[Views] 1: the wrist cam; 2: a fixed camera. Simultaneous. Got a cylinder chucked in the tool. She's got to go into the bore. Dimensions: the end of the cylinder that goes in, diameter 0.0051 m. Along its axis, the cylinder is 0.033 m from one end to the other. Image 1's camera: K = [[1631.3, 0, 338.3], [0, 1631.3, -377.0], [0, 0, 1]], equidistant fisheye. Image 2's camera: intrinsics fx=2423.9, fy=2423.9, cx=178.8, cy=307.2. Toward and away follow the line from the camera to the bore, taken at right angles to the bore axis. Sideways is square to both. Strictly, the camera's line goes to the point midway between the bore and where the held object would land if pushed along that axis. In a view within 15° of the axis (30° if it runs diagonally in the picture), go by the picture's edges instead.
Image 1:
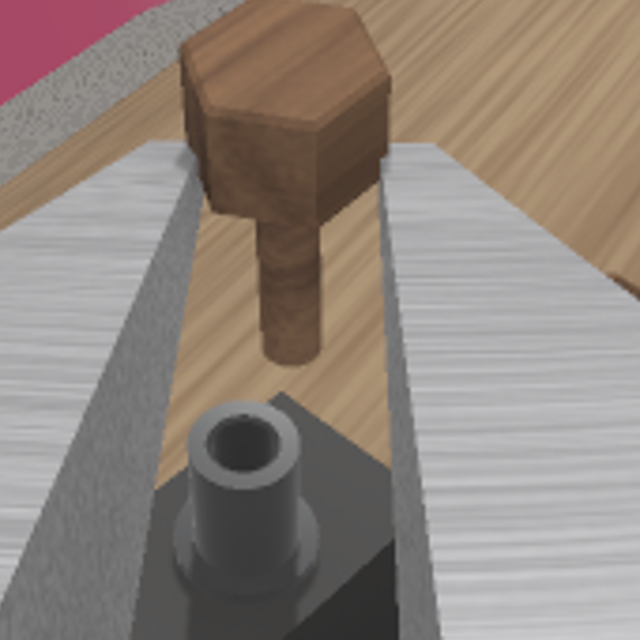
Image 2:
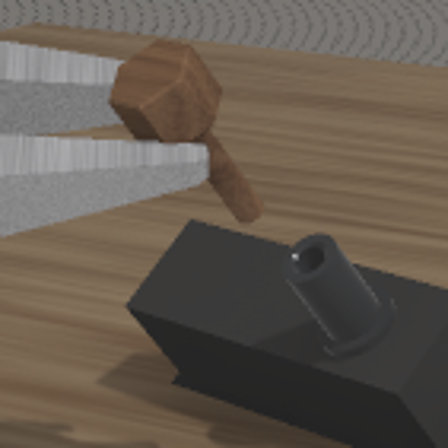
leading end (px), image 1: [291, 344]
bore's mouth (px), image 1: [243, 443]
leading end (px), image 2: [250, 212]
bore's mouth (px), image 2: [308, 257]
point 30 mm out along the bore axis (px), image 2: [221, 140]
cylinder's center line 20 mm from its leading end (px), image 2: [190, 129]
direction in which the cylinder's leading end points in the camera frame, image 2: [0.49, 0.63, 0.60]
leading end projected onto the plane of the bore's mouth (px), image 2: [301, 279]
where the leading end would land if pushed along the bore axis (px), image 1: [290, 459]

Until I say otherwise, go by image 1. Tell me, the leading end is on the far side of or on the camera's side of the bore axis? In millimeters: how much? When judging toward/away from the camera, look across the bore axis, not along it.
2 mm to the camera's side

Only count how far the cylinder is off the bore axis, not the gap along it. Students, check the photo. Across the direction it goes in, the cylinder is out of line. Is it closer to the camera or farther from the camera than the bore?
Closer

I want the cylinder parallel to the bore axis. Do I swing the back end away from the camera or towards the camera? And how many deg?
0 degrees

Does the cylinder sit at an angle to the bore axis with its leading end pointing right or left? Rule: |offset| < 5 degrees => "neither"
neither

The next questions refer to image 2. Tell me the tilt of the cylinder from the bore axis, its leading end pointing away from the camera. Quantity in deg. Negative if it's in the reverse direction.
-1

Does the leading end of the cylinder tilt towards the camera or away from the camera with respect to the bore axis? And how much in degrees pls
1 degree towards
